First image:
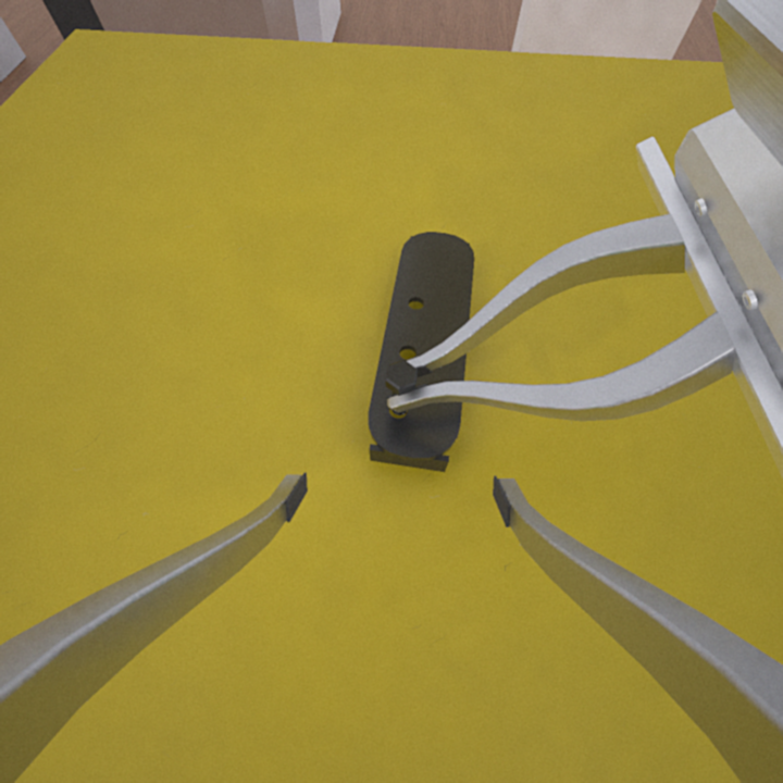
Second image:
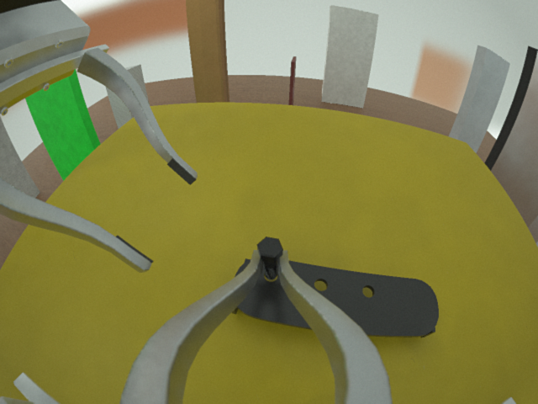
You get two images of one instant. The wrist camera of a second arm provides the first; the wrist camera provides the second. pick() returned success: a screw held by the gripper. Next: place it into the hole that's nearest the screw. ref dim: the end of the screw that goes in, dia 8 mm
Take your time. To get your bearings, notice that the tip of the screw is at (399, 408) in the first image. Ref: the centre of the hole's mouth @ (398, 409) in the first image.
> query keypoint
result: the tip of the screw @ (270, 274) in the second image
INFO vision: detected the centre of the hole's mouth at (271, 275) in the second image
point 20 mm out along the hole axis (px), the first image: (399, 389)
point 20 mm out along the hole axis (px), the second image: (271, 260)
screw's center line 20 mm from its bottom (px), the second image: (270, 259)
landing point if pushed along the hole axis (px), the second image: (270, 276)
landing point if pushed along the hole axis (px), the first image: (399, 409)

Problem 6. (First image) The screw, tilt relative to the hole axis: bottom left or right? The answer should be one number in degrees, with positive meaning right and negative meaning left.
0

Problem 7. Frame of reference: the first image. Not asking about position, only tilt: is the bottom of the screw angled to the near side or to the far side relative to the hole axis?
far side

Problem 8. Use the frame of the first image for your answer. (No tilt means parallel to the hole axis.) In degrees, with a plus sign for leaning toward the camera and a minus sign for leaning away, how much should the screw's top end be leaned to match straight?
-2°

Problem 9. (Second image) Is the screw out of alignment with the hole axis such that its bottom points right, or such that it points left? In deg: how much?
2 degrees right

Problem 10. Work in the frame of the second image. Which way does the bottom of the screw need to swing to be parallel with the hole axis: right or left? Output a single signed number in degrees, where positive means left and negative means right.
2
